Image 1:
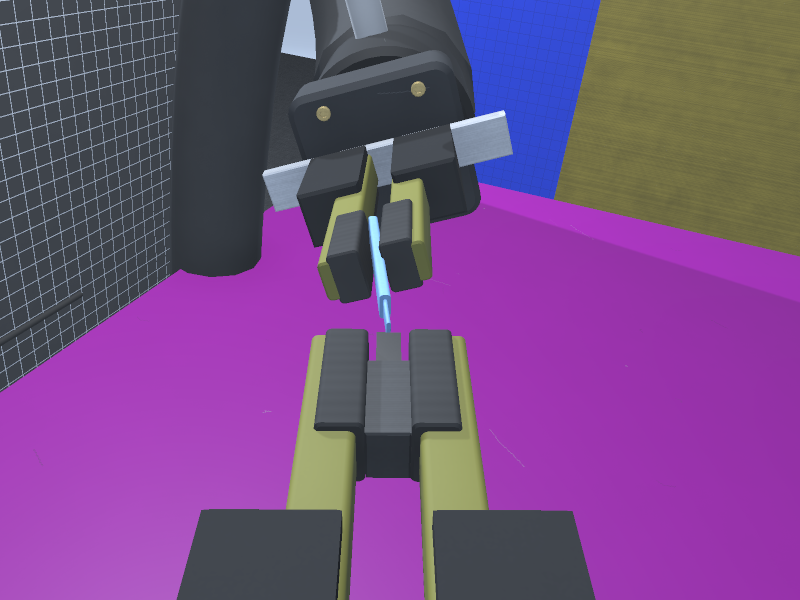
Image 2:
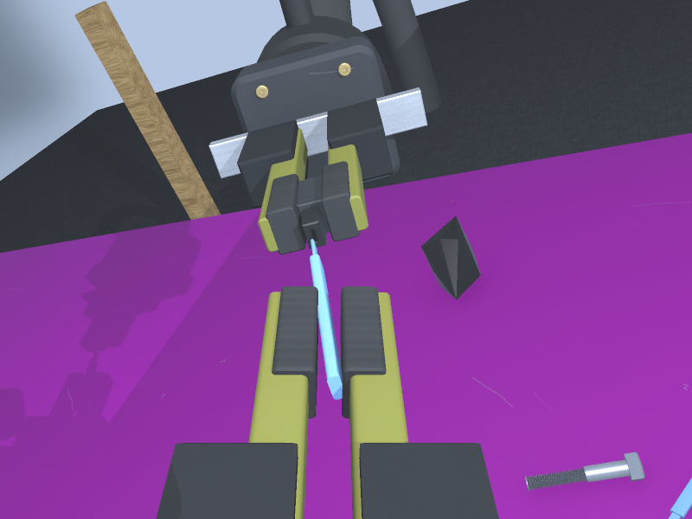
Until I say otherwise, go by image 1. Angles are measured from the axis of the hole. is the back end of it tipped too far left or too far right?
left
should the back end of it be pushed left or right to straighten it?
right
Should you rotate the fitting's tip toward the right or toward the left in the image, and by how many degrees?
Toward the left, 5°
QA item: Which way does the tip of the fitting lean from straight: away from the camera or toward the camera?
The tip leans 4° toward the camera.
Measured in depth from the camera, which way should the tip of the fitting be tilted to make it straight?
Away from the camera
